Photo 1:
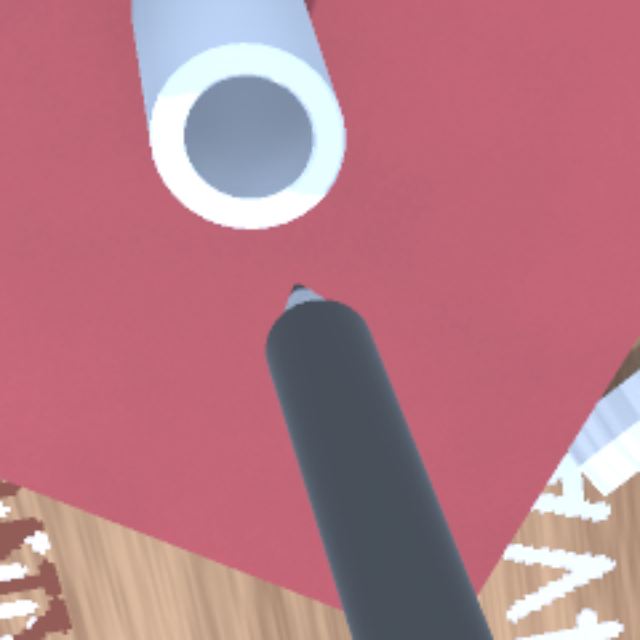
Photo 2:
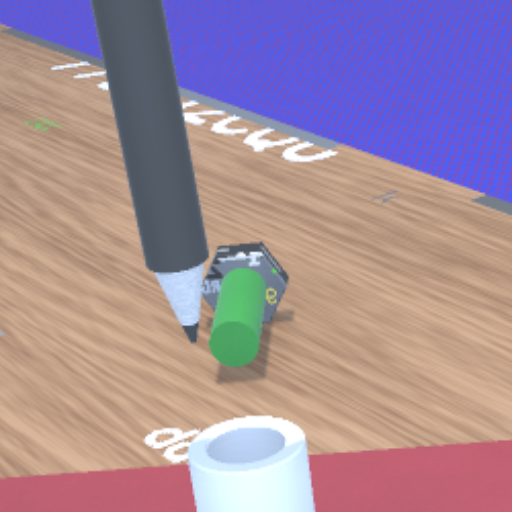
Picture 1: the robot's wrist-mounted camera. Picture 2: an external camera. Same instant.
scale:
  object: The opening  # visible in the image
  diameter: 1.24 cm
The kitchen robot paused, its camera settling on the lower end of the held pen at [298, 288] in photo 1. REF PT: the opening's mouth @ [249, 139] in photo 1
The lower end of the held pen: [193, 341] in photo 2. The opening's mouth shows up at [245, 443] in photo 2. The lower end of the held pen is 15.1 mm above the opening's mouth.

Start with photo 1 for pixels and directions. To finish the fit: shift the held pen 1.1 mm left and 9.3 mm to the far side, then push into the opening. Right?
Not yet. That move goes the wrong way. Tilt the held pen's back end 2° left, pivoting on its leading end. Move the held pen 1.1 mm left and 9.3 mm to the near side. Then slide it straight in.
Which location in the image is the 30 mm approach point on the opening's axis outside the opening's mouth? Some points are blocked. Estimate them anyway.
[279, 265]
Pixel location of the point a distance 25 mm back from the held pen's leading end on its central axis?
[338, 403]
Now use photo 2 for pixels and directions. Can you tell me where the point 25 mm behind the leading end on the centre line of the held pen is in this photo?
[163, 189]
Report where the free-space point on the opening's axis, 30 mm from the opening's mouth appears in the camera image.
[218, 263]
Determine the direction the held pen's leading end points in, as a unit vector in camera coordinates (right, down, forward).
[0.14, 0.82, 0.55]
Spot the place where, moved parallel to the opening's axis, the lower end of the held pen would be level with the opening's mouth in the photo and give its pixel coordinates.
[207, 427]
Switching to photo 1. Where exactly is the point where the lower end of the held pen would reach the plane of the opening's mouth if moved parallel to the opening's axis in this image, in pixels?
[282, 225]
